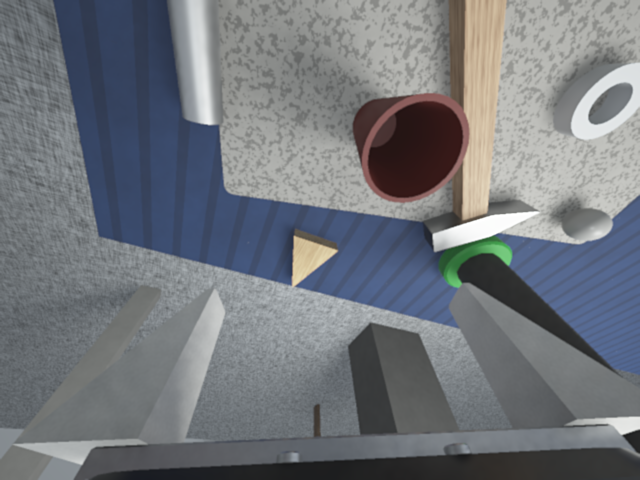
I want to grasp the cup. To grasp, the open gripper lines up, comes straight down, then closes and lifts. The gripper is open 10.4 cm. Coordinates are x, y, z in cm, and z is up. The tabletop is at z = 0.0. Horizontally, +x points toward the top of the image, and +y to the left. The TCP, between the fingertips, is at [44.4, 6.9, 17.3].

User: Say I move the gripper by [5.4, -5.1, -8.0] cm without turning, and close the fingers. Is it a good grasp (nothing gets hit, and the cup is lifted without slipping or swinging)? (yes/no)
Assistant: yes

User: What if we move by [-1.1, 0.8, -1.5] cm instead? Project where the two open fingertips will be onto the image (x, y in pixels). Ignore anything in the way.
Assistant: [220, 289] and [417, 285]

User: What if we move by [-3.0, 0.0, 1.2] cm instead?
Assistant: [229, 361] and [444, 354]

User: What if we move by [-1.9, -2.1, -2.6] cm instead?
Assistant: [280, 283] and [454, 280]
